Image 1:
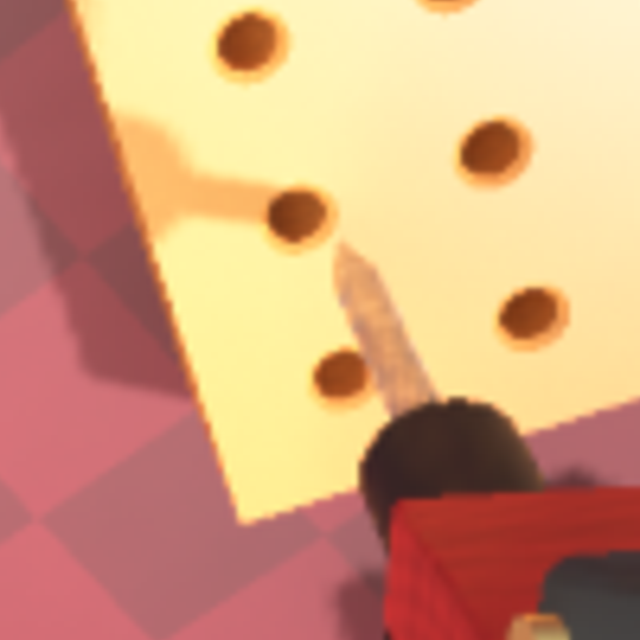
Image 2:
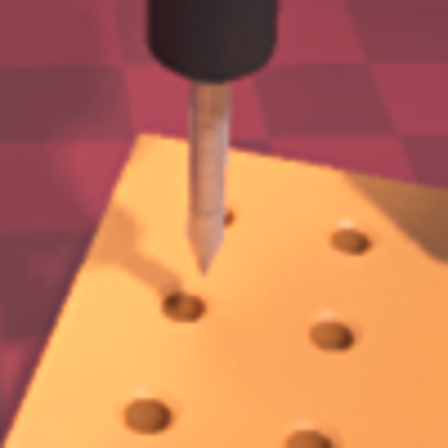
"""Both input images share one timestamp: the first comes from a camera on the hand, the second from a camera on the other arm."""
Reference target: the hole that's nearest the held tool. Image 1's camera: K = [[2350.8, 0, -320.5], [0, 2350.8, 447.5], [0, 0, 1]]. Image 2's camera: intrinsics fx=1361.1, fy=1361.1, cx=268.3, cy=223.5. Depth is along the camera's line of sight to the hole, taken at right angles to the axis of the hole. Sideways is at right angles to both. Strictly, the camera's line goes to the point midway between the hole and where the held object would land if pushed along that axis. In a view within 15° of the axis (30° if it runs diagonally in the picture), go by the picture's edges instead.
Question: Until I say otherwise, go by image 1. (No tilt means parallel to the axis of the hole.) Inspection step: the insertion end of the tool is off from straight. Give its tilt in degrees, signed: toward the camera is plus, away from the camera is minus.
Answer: 5.0°
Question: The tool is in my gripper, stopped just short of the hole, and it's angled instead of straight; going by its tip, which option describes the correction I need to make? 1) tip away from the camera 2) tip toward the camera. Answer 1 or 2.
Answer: 1
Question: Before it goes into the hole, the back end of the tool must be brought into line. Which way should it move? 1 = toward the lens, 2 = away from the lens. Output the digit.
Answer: 1
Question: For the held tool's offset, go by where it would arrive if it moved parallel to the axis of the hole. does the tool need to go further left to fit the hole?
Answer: yes
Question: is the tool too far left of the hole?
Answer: no
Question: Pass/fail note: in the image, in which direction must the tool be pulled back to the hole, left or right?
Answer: Left
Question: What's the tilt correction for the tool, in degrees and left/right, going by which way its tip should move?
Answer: 2.7° left
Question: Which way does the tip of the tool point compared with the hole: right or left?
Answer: Right
